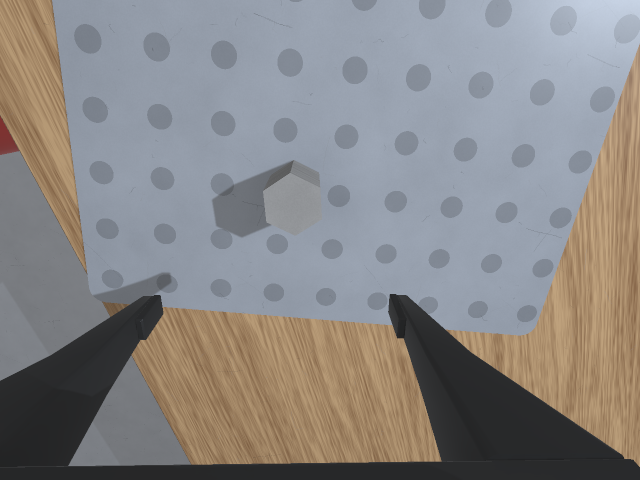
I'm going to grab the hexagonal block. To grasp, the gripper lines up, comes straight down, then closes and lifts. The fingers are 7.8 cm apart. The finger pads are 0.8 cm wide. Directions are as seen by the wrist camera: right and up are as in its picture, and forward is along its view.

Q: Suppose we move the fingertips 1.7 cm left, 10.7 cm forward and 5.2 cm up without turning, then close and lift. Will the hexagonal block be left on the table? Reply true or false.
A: false

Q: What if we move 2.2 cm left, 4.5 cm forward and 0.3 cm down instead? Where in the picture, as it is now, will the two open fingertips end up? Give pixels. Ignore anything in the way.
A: (156, 293) and (324, 292)

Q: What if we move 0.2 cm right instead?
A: (169, 304) and (395, 303)

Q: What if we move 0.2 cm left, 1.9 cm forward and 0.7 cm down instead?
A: (177, 312) and (374, 311)

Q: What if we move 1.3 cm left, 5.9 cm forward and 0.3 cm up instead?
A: (185, 278) and (341, 277)
